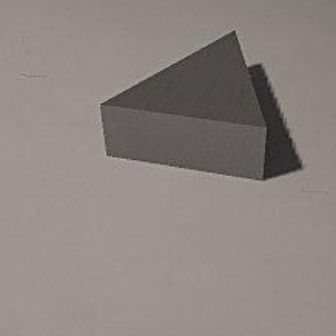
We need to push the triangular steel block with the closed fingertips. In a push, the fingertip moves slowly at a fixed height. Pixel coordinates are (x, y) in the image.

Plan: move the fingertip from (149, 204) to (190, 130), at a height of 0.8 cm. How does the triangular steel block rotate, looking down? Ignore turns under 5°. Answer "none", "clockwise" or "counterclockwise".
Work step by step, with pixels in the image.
In the image, it goes mostly up.
The center of mass is at (203, 103). Projected to the push's height, it's at (203, 108).
The push's line passes through the center of mass.
Pushing up, through the center of mass, slides it with almost no turn.
Answer: none
